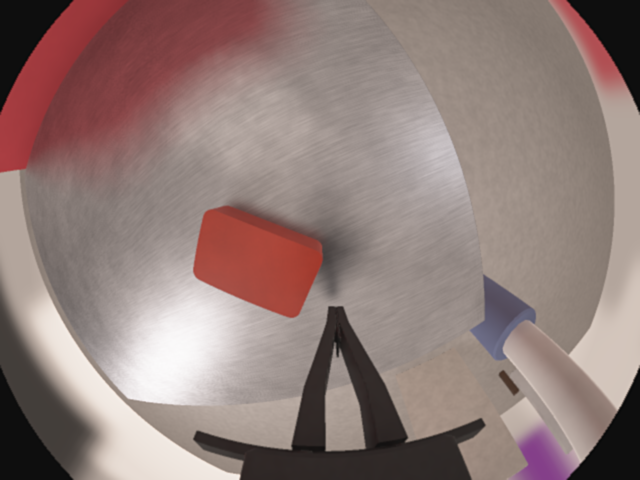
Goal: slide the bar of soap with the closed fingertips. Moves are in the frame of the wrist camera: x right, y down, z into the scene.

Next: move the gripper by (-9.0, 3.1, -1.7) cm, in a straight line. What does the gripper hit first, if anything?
Nothing

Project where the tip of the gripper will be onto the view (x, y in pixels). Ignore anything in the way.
(224, 352)

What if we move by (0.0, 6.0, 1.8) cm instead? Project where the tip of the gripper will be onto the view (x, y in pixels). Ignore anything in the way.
(332, 365)

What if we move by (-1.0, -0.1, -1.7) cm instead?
(322, 322)
